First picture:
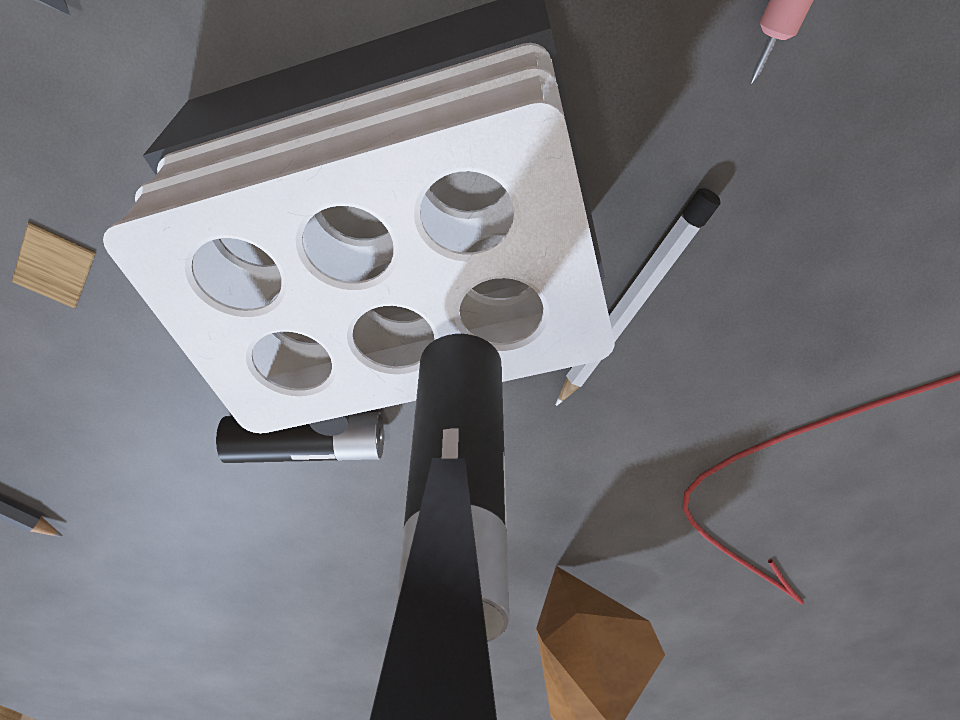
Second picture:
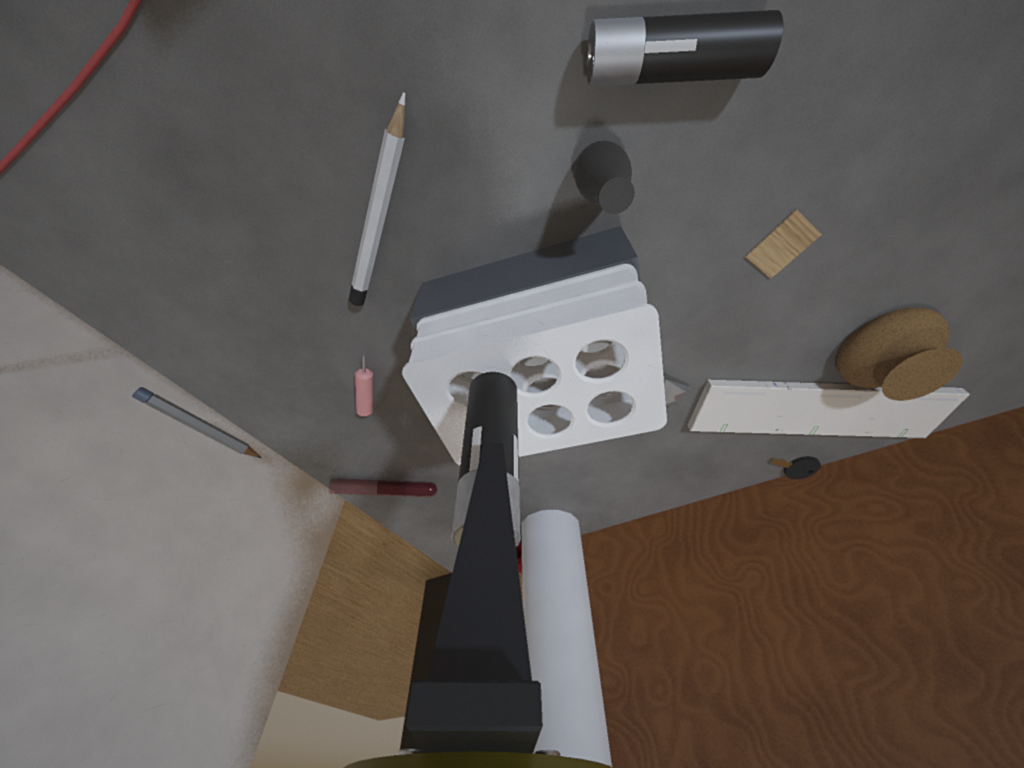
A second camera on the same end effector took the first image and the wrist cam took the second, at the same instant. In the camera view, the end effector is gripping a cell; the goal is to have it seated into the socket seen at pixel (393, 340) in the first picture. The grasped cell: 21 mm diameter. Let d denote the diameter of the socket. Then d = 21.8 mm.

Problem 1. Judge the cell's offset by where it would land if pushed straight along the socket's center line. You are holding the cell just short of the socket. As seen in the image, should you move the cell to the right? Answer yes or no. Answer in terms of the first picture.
No
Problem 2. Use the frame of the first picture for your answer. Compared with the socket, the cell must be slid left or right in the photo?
Left
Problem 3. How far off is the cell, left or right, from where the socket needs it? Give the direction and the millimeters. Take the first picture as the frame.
18.1 mm right
